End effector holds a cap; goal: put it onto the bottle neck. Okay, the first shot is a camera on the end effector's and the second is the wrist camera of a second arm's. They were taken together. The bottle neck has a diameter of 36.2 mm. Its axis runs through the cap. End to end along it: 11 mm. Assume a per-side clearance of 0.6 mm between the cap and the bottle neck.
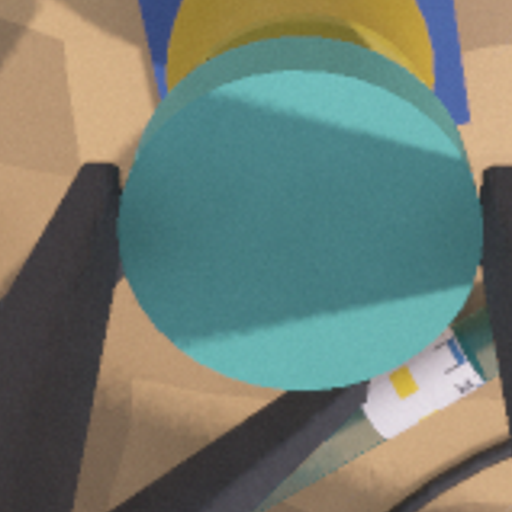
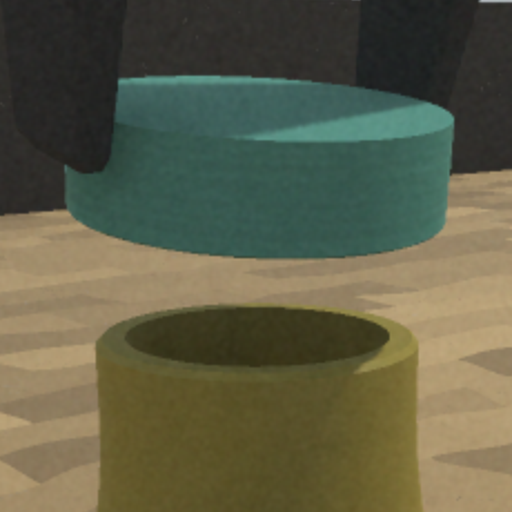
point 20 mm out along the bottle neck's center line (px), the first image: (305,206)
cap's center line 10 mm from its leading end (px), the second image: (261,116)
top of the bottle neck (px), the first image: (303,149)
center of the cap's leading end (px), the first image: (301,195)
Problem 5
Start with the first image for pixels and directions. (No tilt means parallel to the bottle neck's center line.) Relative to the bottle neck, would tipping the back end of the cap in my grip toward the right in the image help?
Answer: Yes
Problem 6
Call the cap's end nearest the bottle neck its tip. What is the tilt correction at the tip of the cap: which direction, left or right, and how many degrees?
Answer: Left, 2°
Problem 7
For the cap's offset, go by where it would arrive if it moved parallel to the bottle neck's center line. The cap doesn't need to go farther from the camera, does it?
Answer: No, it doesn't.
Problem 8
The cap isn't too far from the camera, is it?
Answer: Yes, it is.
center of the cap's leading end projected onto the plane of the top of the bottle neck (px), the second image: (260,336)
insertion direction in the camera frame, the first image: [-0.01, -0.32, 0.95]
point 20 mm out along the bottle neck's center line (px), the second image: (255,152)
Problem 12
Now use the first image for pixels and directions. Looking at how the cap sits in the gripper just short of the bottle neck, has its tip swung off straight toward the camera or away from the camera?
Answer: Its tip has swung 5° toward the camera.
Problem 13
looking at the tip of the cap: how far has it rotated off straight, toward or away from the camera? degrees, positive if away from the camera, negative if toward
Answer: -5°
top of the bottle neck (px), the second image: (258,334)
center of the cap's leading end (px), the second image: (258,210)
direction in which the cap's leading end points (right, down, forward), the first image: [0.02, -0.40, 0.91]
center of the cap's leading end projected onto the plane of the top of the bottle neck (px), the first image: (299,156)
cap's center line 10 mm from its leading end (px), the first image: (300,235)
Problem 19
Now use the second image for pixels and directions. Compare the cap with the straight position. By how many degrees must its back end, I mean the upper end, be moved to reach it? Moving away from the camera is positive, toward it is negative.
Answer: +5°
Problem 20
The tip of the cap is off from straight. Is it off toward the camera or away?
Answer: away
